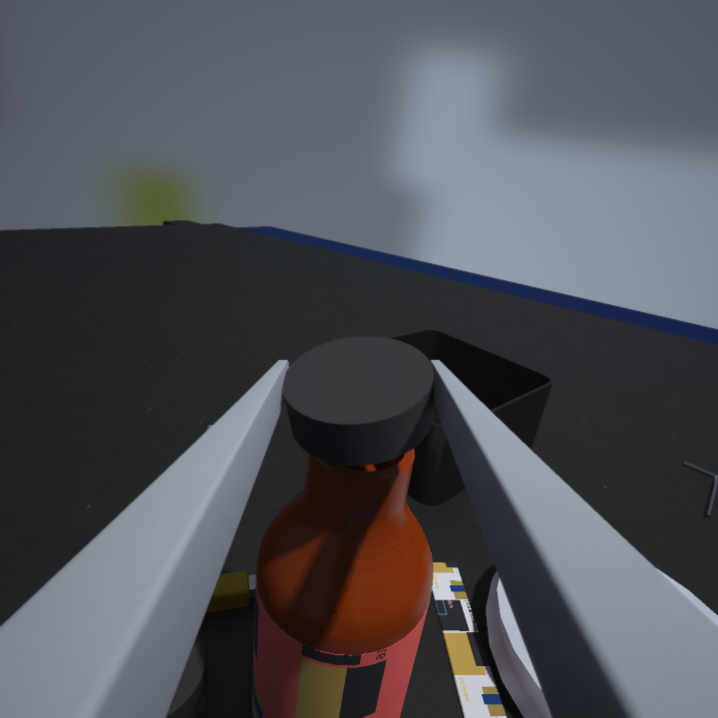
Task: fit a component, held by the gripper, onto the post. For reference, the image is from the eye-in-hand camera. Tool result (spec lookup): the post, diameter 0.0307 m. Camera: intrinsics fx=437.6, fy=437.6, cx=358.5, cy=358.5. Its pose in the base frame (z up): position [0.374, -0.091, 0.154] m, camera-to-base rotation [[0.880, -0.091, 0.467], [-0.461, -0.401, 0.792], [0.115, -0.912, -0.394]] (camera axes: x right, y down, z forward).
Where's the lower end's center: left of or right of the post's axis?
left

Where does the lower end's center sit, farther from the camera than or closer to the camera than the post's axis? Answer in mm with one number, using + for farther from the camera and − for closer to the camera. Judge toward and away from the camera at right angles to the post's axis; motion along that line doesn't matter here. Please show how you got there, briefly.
Lower end at [361, 413], post at [362, 443]
Gap along the axis ≈ 13.8 mm
Pushed straight on, it lands at [355, 457]
Its miss has a component of 14.4 px closer to the camera
Scale that way ≈ 2.06 px/mm
Offset = 14.4 / 2.06 = 7.0 mm
Answer: -7.0

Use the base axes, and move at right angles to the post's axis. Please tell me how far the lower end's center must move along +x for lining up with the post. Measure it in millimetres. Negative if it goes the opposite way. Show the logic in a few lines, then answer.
Move right ≈ 1.4 mm, along [0.84, -0.54, 0.00]
Move farther from the camera ≈ 7.0 mm, along [0.54, 0.84, 0.00]
x: 1.4 × 0.84 + 7.0 × 0.54 = 5.0 mm
Answer: 5.0

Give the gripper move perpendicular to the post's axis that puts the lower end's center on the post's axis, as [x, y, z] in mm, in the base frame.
[4.9, 5.2, 0.0]

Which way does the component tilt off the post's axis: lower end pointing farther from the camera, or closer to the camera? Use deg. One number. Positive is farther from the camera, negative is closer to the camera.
10

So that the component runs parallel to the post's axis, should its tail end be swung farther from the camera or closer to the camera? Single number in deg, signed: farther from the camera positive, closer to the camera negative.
10

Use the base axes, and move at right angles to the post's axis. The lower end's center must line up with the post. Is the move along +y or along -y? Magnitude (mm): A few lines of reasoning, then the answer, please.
Move right ≈ 1.4 mm, along [0.84, -0.54, 0.00]
Move farther from the camera ≈ 7.0 mm, along [0.54, 0.84, 0.00]
y: 1.4 × -0.54 + 7.0 × 0.84 = 5.1 mm
Answer: +y, 5.1 mm

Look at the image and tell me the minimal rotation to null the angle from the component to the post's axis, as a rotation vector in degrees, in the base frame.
[-3, 14, 0]

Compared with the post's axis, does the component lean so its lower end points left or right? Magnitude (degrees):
right, 11°

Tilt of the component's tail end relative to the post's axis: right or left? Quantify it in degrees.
left, 11°

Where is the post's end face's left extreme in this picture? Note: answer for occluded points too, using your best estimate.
[312, 436]

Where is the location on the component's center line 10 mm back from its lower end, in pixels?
[358, 383]

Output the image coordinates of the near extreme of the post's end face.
[358, 475]

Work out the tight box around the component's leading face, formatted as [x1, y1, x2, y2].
[291, 373, 433, 466]

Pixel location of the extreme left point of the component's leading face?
[293, 413]

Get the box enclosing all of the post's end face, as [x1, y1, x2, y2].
[311, 416, 412, 476]

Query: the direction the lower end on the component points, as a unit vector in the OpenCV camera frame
[0.09, 0.84, 0.54]
